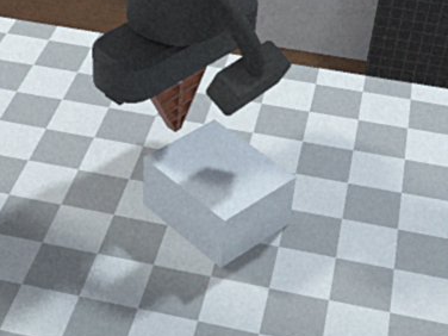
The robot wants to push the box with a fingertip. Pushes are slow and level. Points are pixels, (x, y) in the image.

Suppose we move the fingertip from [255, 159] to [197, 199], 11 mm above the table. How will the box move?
It slides, and turns counterclockwise by about 30° (seen from above).

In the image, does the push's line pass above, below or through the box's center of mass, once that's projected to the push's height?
Above it

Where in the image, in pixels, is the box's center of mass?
[217, 190]

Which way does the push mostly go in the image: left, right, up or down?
left
